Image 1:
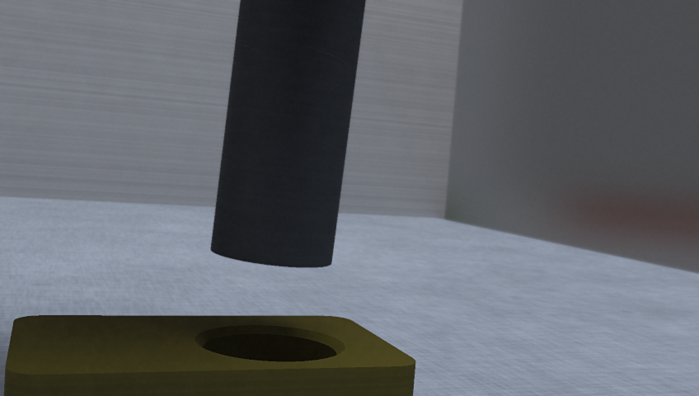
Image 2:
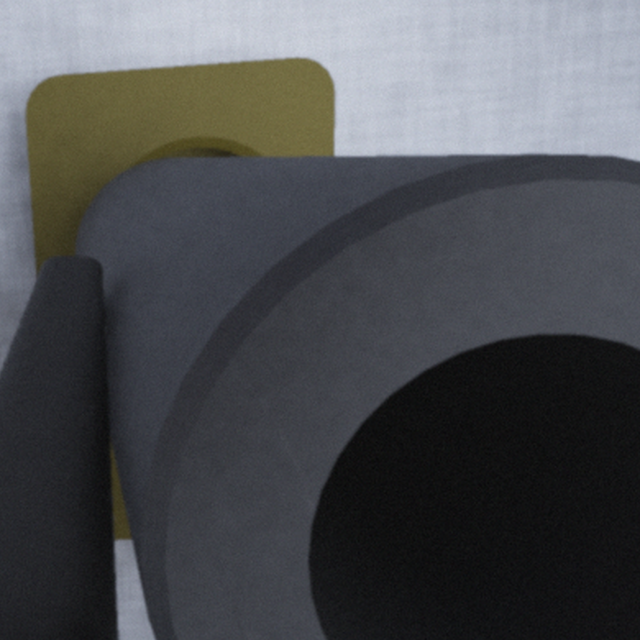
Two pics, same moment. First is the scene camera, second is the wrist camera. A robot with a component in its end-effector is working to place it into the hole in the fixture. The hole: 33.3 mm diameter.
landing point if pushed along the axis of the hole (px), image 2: (159, 238)
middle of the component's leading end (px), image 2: (169, 255)
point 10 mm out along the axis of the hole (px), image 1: (273, 302)
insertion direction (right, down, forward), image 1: [-0.08, 1.00, 0.05]

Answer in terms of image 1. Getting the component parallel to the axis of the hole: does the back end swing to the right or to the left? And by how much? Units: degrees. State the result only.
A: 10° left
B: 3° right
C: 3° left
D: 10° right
C

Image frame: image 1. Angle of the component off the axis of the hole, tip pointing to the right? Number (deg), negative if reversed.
-3
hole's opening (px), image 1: (270, 341)
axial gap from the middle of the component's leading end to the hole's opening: 21 mm
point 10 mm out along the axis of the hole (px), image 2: (207, 247)

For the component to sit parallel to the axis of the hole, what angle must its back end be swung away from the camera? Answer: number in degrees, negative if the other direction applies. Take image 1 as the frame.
1
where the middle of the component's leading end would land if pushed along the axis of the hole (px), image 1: (265, 334)
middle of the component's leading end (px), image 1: (271, 255)

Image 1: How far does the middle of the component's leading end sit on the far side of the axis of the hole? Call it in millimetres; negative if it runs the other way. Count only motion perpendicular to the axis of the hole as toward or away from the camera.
7
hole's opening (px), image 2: (199, 239)
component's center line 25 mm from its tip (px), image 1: (283, 159)
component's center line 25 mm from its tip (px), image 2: (192, 273)

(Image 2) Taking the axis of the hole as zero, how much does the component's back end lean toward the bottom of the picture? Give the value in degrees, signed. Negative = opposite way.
-3

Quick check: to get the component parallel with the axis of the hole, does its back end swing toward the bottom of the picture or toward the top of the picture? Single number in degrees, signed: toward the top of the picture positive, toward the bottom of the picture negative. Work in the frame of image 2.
-3

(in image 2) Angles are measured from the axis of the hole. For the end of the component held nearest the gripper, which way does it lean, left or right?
right

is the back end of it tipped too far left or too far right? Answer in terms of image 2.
right
